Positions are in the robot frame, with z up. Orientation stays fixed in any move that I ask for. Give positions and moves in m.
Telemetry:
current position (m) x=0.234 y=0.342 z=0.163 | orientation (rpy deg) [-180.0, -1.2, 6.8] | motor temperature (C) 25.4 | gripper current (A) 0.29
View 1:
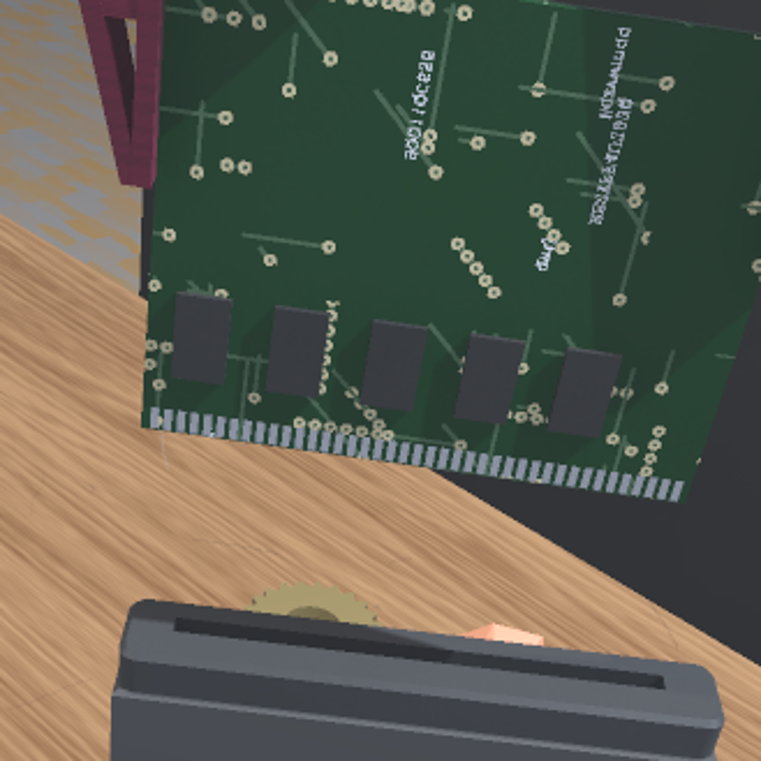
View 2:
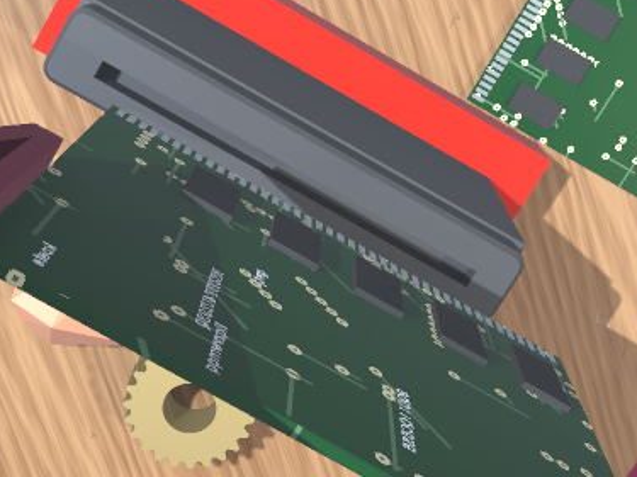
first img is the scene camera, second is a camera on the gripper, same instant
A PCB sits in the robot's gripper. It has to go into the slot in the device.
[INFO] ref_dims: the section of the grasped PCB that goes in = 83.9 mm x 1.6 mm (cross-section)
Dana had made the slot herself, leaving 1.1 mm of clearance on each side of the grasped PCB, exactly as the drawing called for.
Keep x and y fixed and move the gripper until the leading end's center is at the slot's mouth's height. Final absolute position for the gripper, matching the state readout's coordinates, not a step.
x=0.234 y=0.342 z=0.121
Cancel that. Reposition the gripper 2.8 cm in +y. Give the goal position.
x=0.234 y=0.370 z=0.163
